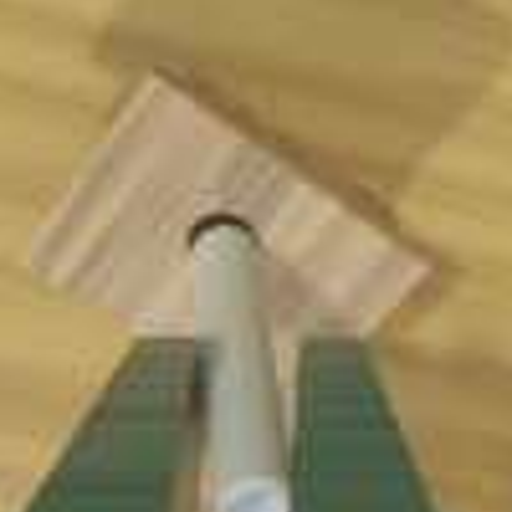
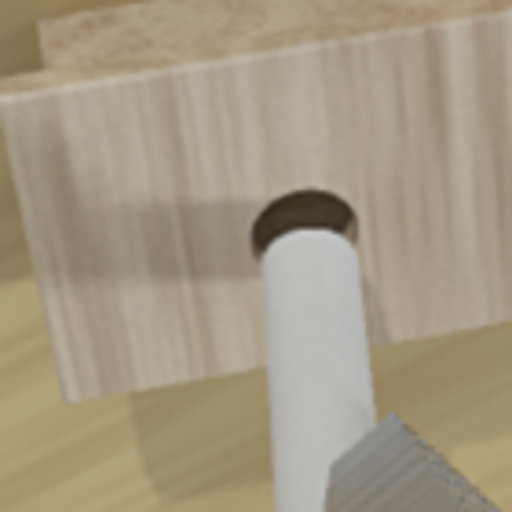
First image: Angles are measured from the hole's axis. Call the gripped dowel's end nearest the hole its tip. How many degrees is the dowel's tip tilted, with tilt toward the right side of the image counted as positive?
-9°
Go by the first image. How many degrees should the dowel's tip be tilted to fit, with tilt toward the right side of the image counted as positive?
9°
